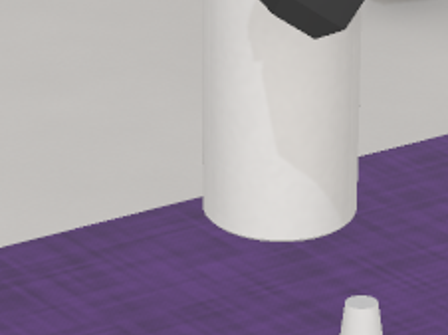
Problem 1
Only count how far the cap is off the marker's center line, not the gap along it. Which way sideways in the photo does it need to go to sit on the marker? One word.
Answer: right
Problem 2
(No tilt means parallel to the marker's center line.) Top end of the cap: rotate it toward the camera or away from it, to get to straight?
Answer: Away
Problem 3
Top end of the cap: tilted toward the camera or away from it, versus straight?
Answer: Toward
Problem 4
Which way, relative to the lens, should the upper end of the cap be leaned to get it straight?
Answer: Away from the lens
